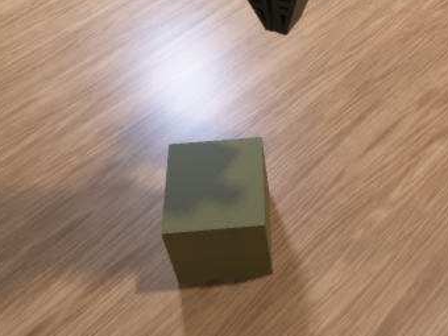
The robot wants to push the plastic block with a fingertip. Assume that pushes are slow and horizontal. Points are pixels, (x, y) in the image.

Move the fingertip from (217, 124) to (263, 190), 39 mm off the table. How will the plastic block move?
It slides, and turns clockwise by about 45° (seen from above).
